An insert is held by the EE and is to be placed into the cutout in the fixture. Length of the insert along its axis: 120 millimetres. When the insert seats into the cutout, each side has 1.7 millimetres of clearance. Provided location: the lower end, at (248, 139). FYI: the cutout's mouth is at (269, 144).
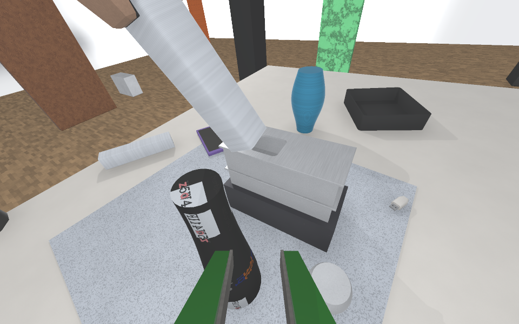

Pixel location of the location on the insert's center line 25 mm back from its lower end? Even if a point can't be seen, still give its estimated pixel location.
(228, 113)
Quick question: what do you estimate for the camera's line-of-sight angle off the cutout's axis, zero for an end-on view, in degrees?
54
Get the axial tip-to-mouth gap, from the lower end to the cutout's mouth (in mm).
29
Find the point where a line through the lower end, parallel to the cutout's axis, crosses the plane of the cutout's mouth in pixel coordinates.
(252, 166)
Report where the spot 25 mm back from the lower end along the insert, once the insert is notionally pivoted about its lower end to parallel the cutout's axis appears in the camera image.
(244, 109)
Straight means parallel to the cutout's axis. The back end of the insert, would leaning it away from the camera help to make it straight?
No
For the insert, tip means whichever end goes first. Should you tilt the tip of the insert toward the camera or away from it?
away
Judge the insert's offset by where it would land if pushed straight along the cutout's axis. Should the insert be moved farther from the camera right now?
Yes
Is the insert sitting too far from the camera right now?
No
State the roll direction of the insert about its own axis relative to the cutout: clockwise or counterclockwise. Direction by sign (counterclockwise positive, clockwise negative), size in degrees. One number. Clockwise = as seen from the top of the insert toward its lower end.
0
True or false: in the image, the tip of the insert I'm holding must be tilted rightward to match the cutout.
False
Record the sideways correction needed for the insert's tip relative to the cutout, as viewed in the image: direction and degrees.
Left, 28°
